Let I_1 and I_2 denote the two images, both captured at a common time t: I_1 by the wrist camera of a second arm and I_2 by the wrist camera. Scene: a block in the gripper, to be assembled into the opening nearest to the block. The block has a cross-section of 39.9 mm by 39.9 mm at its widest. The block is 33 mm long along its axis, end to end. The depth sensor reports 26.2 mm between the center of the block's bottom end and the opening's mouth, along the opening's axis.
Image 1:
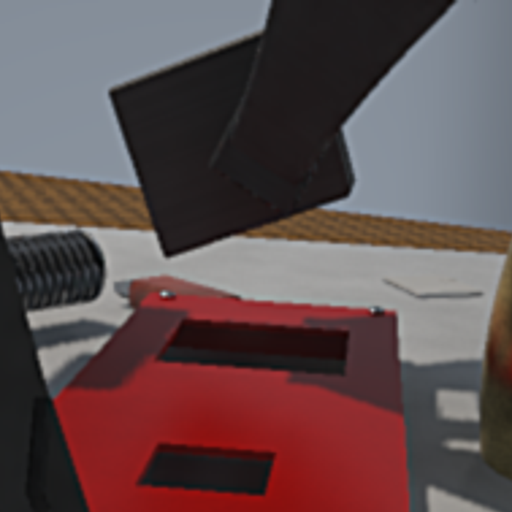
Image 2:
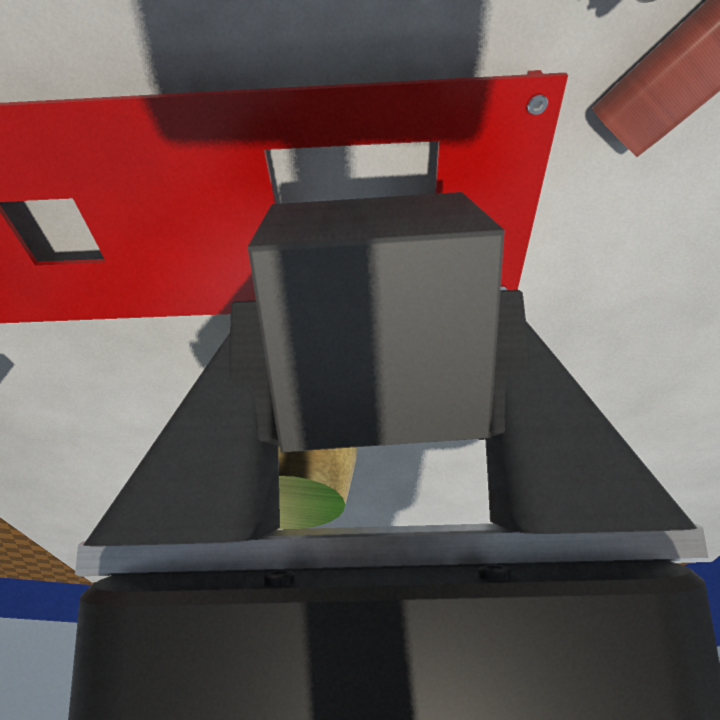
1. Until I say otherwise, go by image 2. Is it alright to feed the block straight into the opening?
No. Tilt the block's rear end 21° away from the camera, pivoting on its leading end. Move the block 3 mm left. Then push it straight in.
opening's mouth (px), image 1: (258, 344)
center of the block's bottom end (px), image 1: (266, 219)
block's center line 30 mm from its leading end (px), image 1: (222, 70)
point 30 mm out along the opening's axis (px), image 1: (265, 203)
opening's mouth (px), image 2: (356, 220)
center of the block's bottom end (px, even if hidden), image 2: (371, 286)
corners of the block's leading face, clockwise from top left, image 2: (275, 206), (458, 194), (453, 355), (296, 366)
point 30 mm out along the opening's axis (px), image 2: (356, 298)
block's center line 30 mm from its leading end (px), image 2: (380, 346)
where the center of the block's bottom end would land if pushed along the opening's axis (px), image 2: (369, 219)
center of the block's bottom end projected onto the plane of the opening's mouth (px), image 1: (259, 341)
